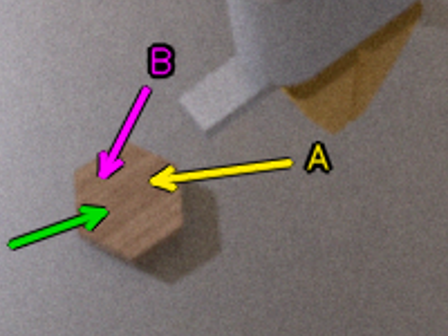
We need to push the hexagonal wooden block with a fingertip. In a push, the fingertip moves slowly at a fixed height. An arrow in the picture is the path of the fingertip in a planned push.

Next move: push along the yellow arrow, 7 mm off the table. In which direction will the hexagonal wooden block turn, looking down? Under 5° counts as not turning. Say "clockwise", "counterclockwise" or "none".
counterclockwise
